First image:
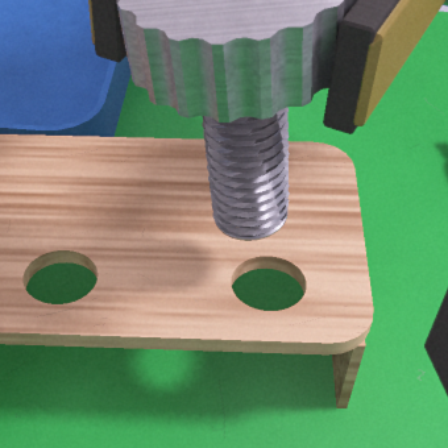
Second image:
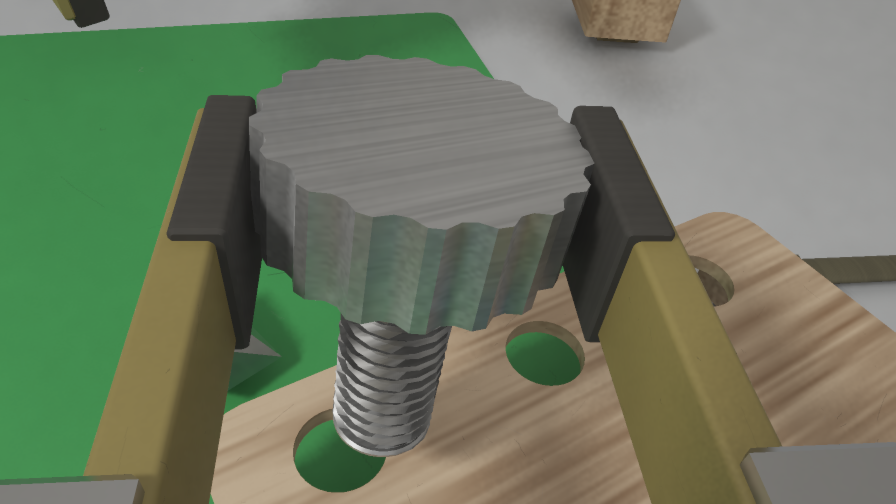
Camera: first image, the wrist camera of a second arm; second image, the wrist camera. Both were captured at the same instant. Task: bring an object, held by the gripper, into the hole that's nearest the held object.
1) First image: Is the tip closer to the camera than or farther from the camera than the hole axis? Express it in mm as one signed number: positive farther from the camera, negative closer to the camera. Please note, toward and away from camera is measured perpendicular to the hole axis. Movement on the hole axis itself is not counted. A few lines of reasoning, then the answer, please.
The first image: tip at (250, 215), hole at (268, 282)
The second image: tip at (381, 417), hole at (340, 447)
Let g be the gap along the axis, d the offset away from the first image's camera, and s the offset to the right in the first image
s ≈ -6.7 mm
In the first image it looks 16.8 mm out along the axis: 0.7 g + 0.72 d + 0.02 s = 16.8
In the second image it looks 5.2 mm out along the axis: 0.48 g - 0.84 d - 0.25 s = 5.2
Solving: g = 18.0 mm, d = 6.1 mm
So: 6.1
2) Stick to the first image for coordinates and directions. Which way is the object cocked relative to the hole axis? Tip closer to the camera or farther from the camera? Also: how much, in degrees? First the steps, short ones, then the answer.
If it were straight, the object would be seen about 49° from end-on
It's seen about 45° from end-on
Its top leans 49 - 45 = 4° closer to the camera, so its tip points farther from the camera
So: Farther, 4°
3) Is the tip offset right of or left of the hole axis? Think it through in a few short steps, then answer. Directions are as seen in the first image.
Tip at (250, 215), hole at (268, 282)
Gap along the axis ≈ 17.9 mm
Pushed straight in, it lands at (246, 264)
Its miss has a component of 24.5 px left
Scale that way ≈ 3.63 px/mm
Offset = 24.5 / 3.63 = 6.7 mm
So: Left
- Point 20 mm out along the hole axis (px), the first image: (275, 227)
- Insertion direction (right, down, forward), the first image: [0.01, 0.58, 0.81]
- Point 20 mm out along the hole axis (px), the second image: (338, 397)
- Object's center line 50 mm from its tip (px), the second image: (413, 216)
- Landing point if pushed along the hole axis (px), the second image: (379, 460)
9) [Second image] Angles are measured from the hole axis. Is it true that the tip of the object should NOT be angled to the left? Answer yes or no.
yes
